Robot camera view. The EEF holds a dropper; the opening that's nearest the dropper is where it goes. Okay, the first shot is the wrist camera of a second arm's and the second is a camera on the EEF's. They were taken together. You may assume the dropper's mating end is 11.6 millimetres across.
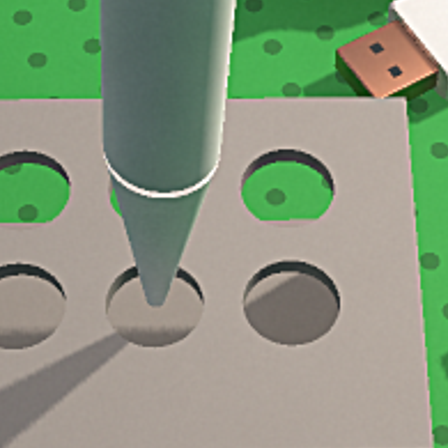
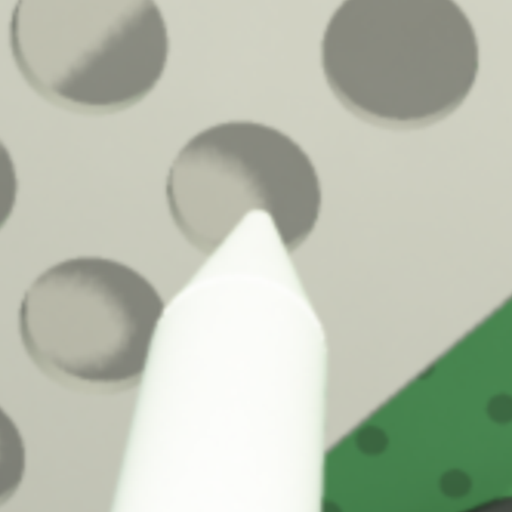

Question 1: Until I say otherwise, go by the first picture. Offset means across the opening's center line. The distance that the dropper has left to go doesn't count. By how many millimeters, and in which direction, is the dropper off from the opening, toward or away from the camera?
1.7 mm toward the camera

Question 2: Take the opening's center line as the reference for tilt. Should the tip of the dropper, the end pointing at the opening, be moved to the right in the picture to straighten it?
Yes
